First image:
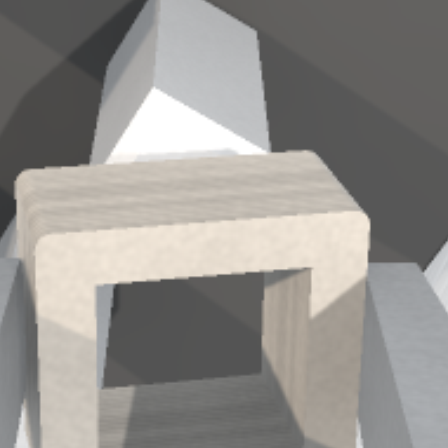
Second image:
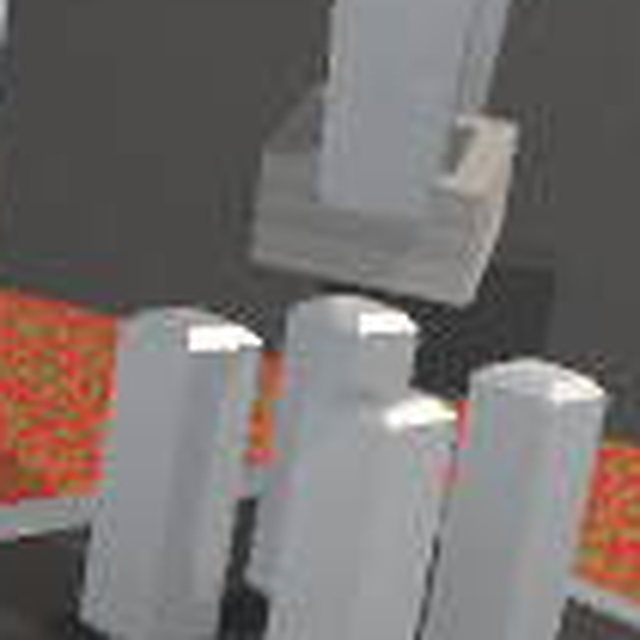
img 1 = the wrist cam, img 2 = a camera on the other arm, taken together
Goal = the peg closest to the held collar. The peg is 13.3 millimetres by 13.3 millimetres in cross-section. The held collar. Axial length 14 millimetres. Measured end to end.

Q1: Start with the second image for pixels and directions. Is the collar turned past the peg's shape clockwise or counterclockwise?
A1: counterclockwise
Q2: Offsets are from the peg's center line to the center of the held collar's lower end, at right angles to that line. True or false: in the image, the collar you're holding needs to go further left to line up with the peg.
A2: False
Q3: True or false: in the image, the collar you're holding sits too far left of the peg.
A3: True
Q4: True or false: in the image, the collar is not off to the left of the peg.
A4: False
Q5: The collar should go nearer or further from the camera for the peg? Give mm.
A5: Nearer, 0.8 mm.
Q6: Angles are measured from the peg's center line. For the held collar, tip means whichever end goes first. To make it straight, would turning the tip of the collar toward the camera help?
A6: Yes
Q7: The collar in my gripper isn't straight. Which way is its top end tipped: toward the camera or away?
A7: Toward the camera.
